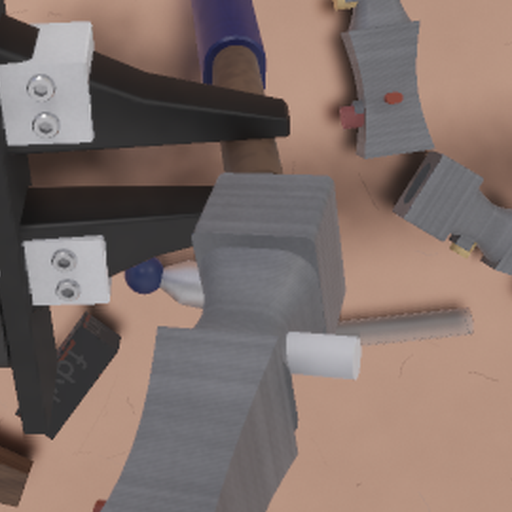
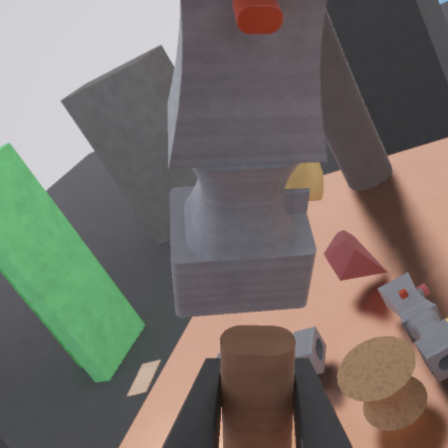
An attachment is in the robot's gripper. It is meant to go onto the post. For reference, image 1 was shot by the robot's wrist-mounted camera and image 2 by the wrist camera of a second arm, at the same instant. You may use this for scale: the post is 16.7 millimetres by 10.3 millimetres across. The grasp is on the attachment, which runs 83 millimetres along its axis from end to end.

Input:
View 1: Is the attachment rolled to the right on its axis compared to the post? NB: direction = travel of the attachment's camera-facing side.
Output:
No

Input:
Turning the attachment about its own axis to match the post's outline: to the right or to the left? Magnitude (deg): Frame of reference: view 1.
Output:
10.0 degrees right

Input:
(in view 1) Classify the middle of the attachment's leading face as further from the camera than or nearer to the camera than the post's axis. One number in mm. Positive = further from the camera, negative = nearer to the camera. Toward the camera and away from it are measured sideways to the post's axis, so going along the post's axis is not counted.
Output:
-3.7

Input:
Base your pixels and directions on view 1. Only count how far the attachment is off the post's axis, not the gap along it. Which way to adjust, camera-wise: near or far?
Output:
Far.

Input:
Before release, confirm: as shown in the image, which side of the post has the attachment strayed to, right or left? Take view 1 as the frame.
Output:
Right

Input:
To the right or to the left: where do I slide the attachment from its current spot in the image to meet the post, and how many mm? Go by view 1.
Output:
To the left, 3.3 mm
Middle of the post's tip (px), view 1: (259, 205)
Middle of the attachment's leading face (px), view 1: (283, 234)
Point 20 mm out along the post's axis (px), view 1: (271, 271)
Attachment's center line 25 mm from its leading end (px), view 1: (249, 332)
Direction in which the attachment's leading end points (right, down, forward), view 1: [0.31, -0.60, 0.74]
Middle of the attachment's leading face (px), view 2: (237, 274)
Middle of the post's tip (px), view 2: (257, 339)
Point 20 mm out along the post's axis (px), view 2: (257, 260)
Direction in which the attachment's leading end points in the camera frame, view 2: [-0.05, 0.74, 0.67]
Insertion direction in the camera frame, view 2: [0.00, 0.92, 0.39]
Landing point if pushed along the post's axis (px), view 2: (238, 332)
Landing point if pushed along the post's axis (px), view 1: (273, 186)
